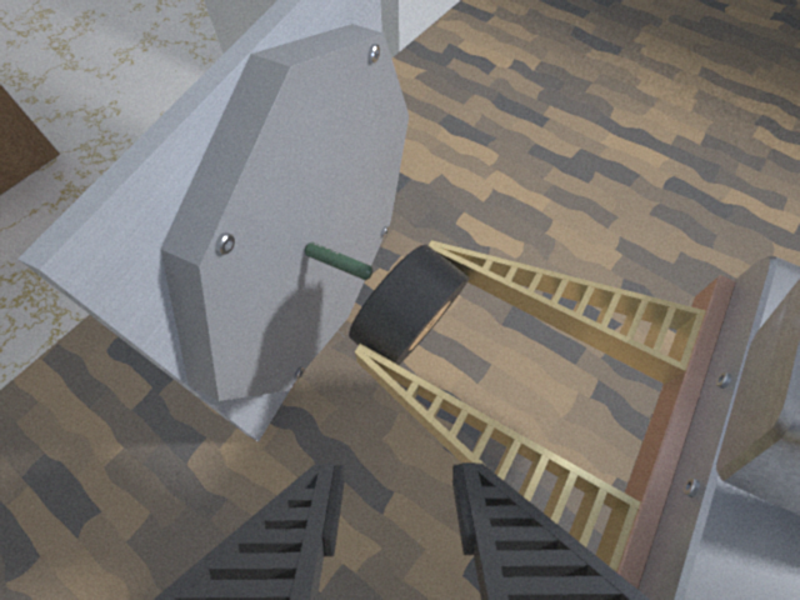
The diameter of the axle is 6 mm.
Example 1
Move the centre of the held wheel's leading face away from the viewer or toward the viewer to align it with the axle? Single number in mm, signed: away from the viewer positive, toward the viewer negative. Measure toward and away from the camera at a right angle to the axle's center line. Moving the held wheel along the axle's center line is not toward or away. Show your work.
Leading end at (388, 291), axle at (370, 274)
Gap along the axis ≈ 8.4 mm
Pushed straight on, it lands at (367, 282)
Its miss has a component of 0.5 px away from the viewer
Scale that way ≈ 0.76 px/mm
Offset = 0.5 / 0.76 = 0.7 mm
So: -0.7
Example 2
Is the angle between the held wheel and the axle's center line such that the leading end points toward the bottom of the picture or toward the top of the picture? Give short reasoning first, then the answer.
Leading end at (388, 291)
10 mm back along its center line: (408, 308)
If it were straight, that would be at (412, 301)
The difference has a component of 8.0 px toward the bottom of the picture
At about 2.75 px/mm, that's 8.0 / 2.75 = 2.9 mm
Its rear end leans asin(2.9 / 10) = 17° that way, so its leading end points toward the top of the picture
So: up
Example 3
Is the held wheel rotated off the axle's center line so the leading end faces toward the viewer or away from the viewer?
toward
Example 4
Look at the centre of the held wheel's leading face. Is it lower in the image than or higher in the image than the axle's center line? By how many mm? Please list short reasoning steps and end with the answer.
Leading end at (388, 291), axle at (370, 274)
Gap along the axis ≈ 8.4 mm
Pushed straight on, it lands at (367, 282)
Its miss has a component of 8.8 px toward the bottom of the picture
Scale that way ≈ 2.7 px/mm
Offset = 8.8 / 2.7 = 3.3 mm
So: lower, 3.3 mm
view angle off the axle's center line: 74°
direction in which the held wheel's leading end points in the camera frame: [-0.76, -0.63, 0.15]
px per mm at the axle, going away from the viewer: 0.8
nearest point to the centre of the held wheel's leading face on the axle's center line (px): (391, 282)
